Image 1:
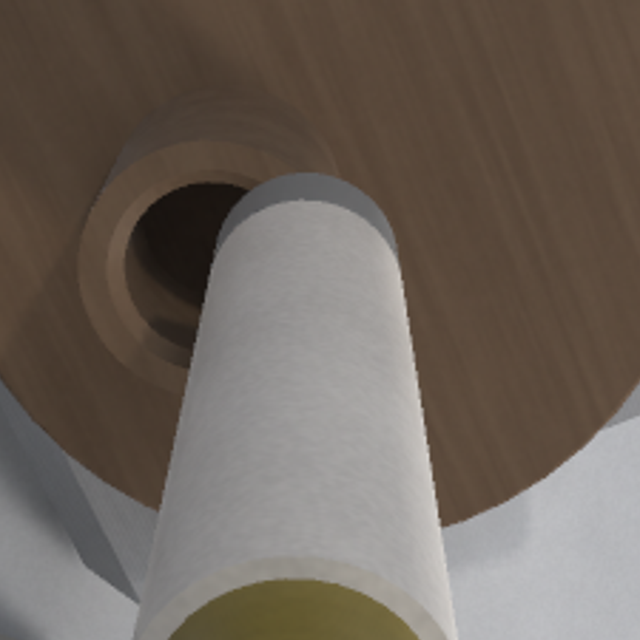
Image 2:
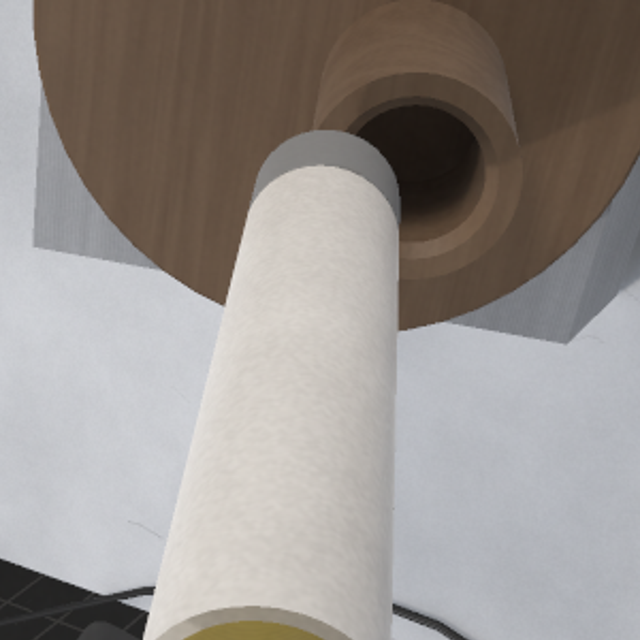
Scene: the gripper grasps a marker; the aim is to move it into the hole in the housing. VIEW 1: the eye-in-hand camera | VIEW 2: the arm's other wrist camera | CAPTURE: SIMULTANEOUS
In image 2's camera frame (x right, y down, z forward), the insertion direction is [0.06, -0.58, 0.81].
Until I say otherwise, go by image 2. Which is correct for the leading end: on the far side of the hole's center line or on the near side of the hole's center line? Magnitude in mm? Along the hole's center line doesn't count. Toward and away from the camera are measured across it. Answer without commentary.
Near side, 1 mm
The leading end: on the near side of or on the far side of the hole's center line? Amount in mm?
Near side, 1 mm
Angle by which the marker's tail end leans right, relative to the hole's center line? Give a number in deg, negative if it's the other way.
0
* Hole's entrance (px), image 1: (212, 273)
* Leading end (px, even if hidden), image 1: (306, 260)
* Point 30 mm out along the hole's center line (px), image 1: (194, 358)
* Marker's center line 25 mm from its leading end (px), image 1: (304, 332)
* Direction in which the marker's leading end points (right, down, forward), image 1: [-0.02, -0.36, 0.93]
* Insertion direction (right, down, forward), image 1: [-0.02, -0.36, 0.93]
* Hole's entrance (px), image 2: (413, 180)
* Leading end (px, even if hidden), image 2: (326, 198)
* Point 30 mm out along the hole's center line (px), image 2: (413, 277)
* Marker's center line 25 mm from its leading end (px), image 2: (315, 283)
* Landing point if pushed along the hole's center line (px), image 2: (331, 165)
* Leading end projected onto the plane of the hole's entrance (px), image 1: (307, 233)
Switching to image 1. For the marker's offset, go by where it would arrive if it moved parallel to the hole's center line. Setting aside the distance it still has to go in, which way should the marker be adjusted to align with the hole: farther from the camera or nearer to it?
Farther
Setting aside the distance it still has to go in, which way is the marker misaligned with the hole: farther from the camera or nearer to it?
Nearer
